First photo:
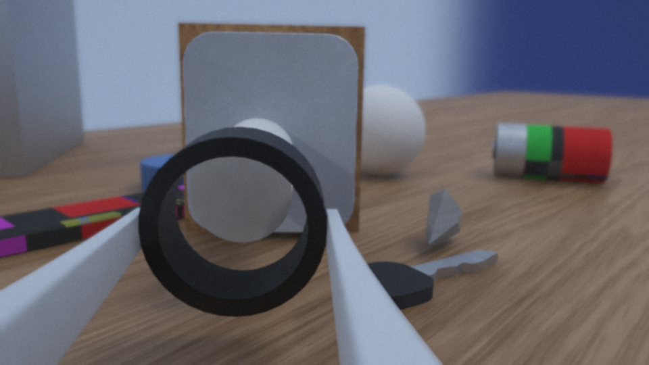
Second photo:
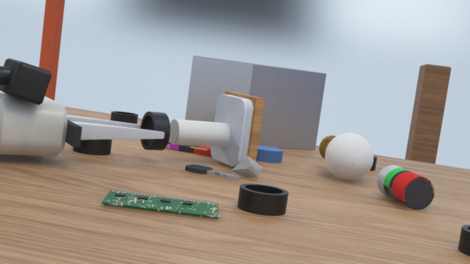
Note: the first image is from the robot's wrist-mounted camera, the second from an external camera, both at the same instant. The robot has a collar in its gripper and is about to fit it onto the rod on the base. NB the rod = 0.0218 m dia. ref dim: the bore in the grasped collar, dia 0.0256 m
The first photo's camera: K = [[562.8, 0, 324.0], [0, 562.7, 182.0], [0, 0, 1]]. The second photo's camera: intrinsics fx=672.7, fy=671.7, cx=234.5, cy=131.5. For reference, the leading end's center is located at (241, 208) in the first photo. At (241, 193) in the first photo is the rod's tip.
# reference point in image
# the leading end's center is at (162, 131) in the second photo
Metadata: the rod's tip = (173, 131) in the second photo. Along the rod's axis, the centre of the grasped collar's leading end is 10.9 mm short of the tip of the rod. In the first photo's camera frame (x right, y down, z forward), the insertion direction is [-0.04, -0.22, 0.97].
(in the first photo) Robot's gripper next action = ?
It's lined up and straight, so slide it straight on.
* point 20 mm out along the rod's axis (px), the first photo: (229, 220)
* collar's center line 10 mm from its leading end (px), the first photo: (236, 223)
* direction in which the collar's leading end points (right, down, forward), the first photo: [-0.04, -0.22, 0.97]
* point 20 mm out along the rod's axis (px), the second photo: (152, 130)
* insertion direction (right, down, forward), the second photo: [0.86, 0.06, 0.50]
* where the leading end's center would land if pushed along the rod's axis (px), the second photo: (174, 132)
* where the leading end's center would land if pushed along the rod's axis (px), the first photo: (246, 195)
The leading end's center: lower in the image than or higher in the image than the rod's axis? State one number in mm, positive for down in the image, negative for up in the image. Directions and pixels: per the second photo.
0
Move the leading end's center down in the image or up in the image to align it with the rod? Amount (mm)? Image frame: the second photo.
0 mm
